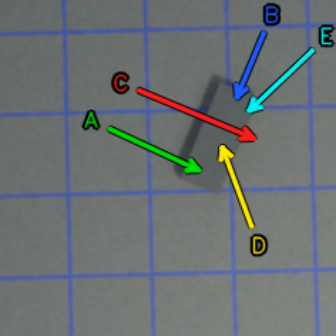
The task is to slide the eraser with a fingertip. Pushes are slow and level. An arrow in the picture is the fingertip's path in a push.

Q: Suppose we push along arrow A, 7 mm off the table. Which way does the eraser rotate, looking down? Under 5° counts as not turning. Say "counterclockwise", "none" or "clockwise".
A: counterclockwise
